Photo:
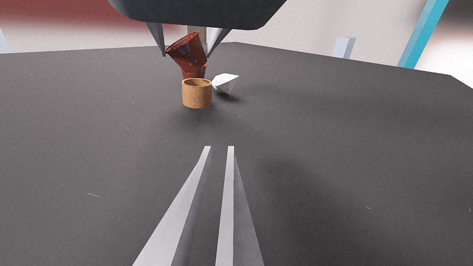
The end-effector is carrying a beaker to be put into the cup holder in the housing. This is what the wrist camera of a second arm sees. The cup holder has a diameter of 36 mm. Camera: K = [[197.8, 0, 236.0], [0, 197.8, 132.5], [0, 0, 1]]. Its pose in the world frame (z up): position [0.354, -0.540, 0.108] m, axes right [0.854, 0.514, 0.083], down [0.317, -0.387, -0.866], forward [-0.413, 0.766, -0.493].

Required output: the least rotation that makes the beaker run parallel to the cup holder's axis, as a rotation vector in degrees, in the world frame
[-24, 20, 0]
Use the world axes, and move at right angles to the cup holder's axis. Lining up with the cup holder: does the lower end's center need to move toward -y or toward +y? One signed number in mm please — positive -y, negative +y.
2.8
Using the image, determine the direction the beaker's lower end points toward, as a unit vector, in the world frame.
[0.33, 0.40, -0.85]
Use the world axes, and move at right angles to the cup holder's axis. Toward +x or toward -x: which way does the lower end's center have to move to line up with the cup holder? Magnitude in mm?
+x, 3.2 mm
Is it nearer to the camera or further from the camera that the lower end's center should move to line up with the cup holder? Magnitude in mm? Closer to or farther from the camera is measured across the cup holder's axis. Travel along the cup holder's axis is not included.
Hard to tell from this view: probably between 15.0 mm nearer and 6.0 mm further. A closer look or another angle would help.
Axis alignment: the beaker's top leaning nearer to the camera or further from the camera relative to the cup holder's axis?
Nearer
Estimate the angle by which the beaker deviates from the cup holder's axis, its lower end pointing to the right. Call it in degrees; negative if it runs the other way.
31.0
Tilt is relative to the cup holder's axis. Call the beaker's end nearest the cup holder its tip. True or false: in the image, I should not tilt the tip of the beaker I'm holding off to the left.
False
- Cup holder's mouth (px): (197, 82)
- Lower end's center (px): (196, 66)
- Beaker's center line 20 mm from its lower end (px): (188, 52)
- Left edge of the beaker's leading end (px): (185, 72)
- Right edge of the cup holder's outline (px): (210, 82)
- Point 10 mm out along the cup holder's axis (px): (197, 74)
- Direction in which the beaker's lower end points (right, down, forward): [0.42, 0.69, 0.59]
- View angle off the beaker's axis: 75.2°
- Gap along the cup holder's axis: 20.3 mm
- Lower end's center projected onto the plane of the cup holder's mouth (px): (196, 81)
